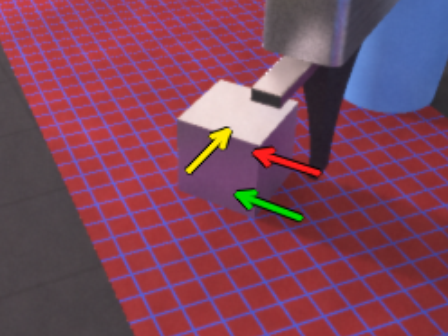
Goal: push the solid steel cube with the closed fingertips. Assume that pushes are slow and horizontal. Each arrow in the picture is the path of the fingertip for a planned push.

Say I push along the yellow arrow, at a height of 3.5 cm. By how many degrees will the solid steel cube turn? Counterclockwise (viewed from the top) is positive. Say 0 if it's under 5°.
0
